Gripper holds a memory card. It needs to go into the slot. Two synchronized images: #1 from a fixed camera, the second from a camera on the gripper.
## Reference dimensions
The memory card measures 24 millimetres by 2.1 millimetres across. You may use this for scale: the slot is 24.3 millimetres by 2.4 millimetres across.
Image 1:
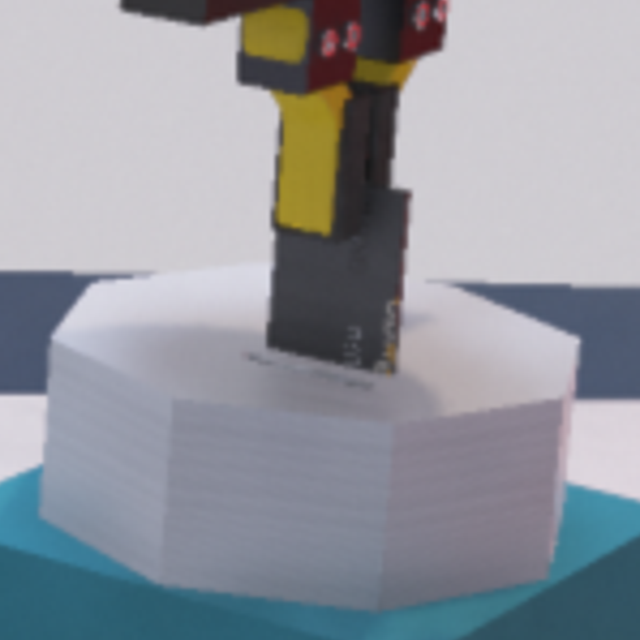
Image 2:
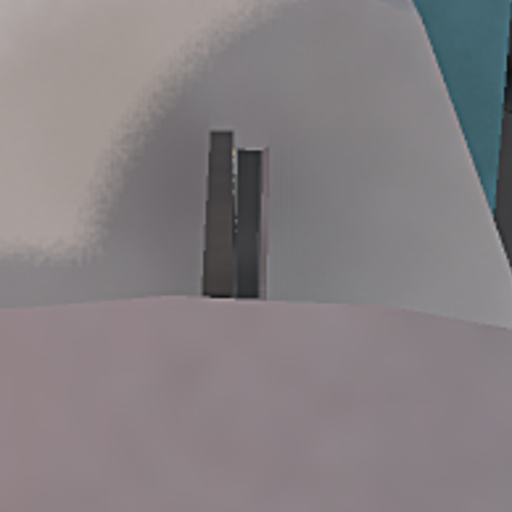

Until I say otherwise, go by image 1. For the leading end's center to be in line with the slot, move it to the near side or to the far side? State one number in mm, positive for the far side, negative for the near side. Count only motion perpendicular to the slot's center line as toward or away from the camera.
-0.5
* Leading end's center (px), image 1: (330, 361)
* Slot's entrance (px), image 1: (307, 370)
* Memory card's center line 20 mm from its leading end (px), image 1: (339, 247)
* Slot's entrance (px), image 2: (248, 267)
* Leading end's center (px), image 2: (225, 246)
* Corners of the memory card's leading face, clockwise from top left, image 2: (210, 130), (233, 129), (240, 353), (219, 354)
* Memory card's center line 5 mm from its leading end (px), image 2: (225, 270)
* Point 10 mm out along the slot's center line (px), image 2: (249, 316)
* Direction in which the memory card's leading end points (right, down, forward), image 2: [-0.04, -0.26, 0.97]
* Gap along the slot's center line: 1.8 mm
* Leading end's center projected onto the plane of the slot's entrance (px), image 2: (225, 239)
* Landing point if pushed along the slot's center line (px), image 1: (329, 371)
